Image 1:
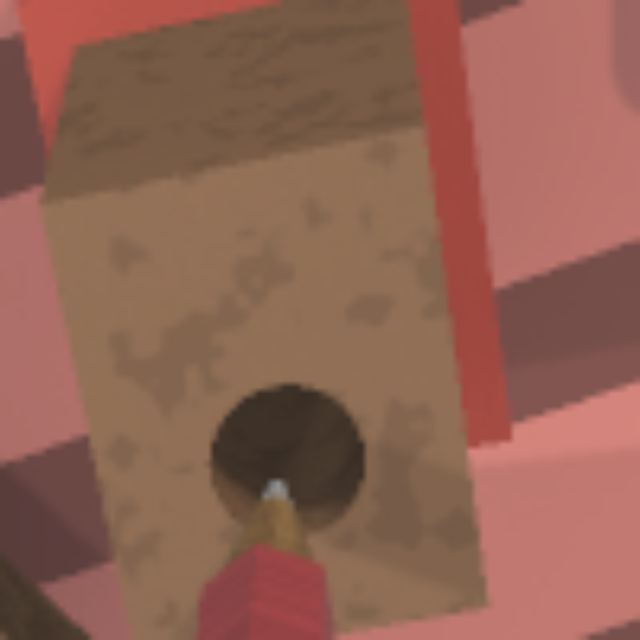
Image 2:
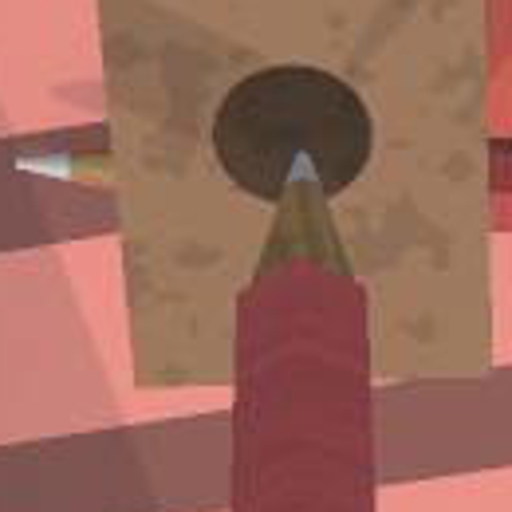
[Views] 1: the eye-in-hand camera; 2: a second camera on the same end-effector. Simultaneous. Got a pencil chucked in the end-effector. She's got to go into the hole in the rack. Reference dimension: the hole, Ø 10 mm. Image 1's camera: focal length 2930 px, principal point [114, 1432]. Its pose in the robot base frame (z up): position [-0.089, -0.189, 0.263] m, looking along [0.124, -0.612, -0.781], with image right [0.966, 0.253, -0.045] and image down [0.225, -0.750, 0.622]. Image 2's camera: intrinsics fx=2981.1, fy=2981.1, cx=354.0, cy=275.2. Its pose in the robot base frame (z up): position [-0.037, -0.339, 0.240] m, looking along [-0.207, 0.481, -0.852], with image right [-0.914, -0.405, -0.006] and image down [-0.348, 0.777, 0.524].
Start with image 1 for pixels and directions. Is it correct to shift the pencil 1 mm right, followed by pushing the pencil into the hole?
Yes. It's already straight, so go ahead.
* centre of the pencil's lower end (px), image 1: [276, 485]
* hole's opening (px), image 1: [287, 463]
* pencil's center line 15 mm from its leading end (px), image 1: [270, 581]
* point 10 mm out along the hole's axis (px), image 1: [287, 522]
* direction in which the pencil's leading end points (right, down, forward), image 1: [0.07, -0.63, 0.77]
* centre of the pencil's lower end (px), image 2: [302, 158]
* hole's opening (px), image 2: [292, 136]
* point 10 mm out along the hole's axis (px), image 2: [288, 217]
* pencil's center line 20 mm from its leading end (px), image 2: [303, 330]
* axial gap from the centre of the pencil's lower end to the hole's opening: 3 mm
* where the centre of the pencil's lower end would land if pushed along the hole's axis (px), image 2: [303, 133]
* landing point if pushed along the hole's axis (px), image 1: [276, 467]
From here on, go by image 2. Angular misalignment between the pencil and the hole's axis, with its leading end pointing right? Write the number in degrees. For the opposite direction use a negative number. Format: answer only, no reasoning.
-1
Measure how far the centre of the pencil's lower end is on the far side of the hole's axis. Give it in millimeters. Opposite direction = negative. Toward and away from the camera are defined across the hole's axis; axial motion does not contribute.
0
